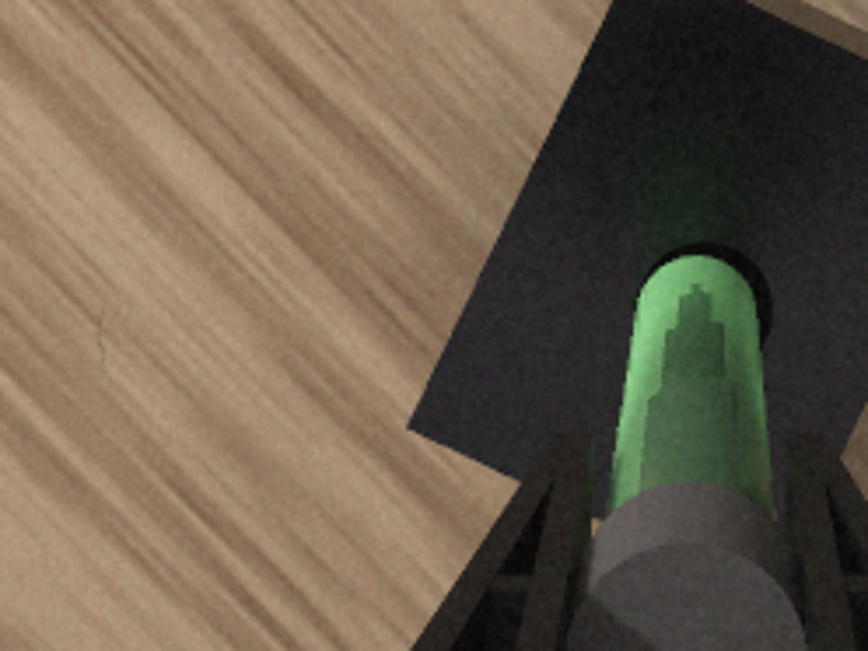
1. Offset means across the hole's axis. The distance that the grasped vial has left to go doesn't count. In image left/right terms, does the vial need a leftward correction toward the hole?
No
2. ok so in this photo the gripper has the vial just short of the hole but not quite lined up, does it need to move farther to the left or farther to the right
farther to the right
